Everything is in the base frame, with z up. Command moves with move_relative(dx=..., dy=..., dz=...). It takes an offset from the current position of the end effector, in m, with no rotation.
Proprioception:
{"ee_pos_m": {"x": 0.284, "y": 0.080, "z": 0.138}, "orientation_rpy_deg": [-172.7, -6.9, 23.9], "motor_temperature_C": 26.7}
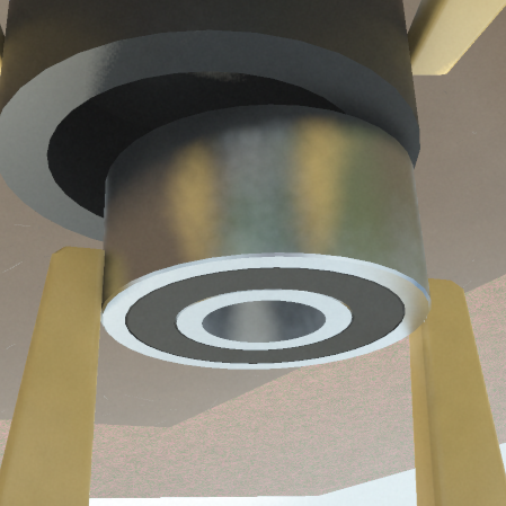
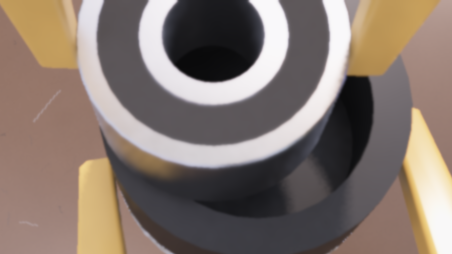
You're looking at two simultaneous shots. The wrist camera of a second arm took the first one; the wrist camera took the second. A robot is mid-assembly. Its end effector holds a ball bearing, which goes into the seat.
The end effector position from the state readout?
{"x": 0.284, "y": 0.080, "z": 0.138}

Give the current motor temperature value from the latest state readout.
26.7 C
